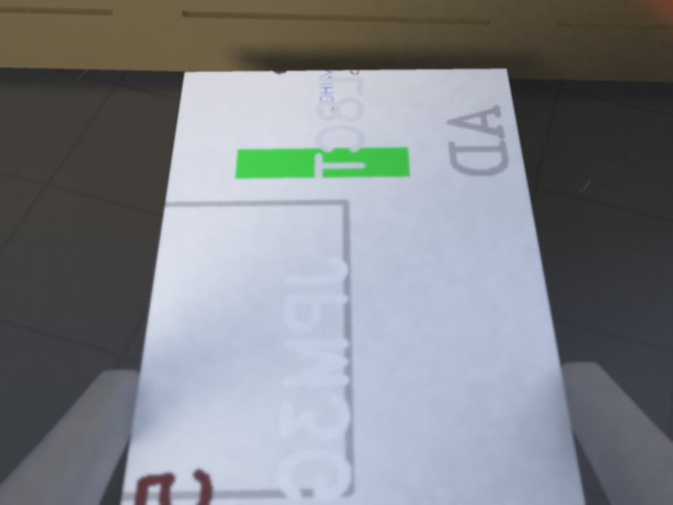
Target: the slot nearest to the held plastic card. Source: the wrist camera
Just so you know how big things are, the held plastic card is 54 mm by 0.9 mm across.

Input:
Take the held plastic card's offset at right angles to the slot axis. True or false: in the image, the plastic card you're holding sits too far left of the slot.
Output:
False
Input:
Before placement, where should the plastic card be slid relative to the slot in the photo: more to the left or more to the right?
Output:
It should be slid more to the left.
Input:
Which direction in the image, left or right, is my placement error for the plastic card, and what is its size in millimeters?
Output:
Right, 1 mm
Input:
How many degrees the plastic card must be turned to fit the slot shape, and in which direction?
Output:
2° clockwise
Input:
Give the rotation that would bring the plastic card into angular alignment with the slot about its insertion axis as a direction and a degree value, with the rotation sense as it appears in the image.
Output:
clockwise 2 deg
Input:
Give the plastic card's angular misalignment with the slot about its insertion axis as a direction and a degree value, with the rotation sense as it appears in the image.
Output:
anticlockwise 2 deg
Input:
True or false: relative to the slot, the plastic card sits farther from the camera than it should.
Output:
True
